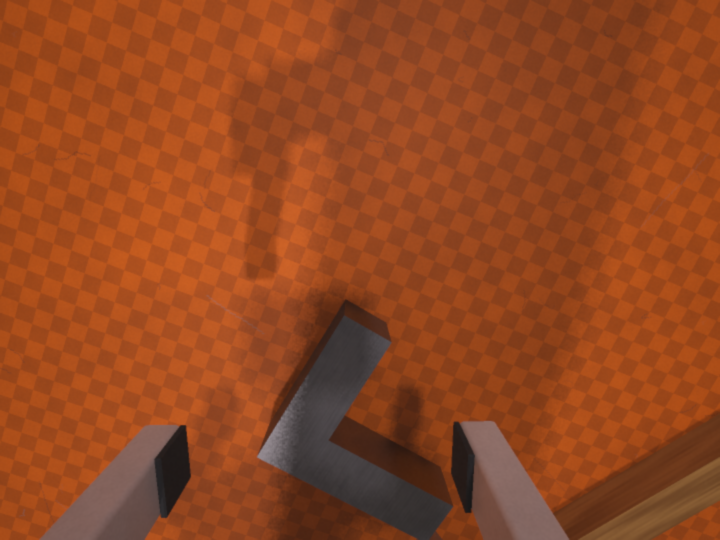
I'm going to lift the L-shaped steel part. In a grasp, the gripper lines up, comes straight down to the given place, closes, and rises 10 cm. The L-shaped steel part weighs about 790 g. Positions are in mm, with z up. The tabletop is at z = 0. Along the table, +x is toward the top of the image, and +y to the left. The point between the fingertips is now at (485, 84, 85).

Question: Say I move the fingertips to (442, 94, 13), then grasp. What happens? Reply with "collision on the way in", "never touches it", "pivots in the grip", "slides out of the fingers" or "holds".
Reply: holds

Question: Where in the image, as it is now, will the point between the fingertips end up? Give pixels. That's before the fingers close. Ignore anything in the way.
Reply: (315, 434)

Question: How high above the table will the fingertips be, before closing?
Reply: 13 mm

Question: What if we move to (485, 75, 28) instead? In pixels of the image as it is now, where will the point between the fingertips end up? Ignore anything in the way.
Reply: (354, 366)

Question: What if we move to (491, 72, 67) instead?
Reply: (361, 399)

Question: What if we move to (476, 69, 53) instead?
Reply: (368, 417)
